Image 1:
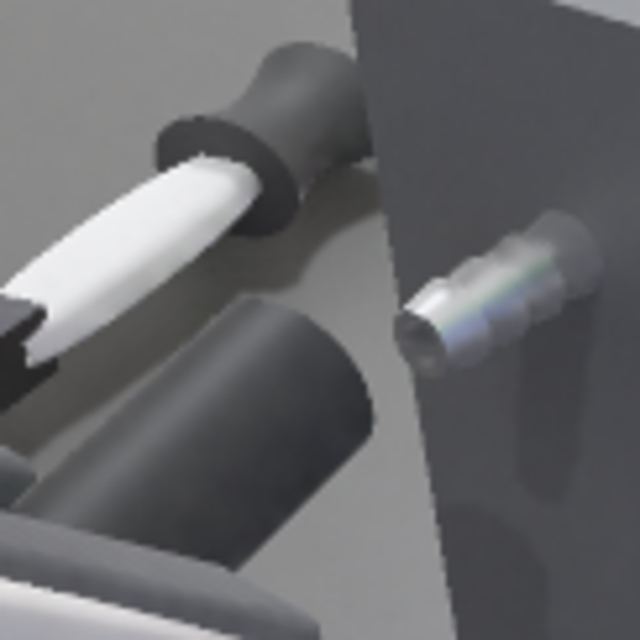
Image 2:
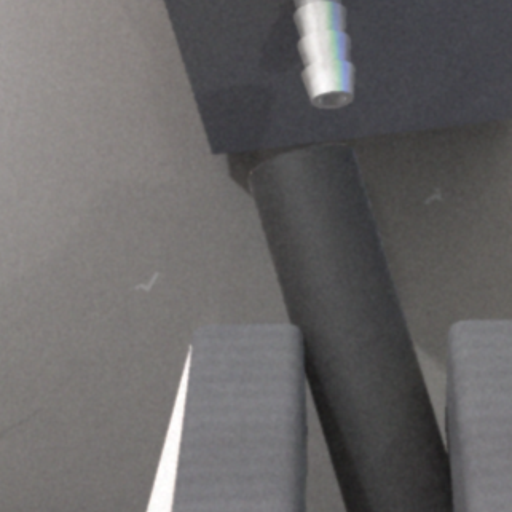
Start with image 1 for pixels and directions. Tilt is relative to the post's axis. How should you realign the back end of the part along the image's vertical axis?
Tilt it up

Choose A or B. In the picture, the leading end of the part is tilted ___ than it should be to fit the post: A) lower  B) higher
B

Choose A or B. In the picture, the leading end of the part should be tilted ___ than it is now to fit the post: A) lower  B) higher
A

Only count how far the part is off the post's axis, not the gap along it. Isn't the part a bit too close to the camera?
No

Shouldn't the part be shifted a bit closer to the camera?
Yes

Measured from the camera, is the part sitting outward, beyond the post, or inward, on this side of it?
Outward

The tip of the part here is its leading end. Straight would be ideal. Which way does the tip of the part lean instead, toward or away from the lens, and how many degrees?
Away from the lens, 3°

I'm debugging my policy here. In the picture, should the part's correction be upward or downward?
Downward

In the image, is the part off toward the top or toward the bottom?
Top

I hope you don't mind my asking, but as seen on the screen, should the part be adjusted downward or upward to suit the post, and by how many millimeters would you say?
Downward, 2.0 mm
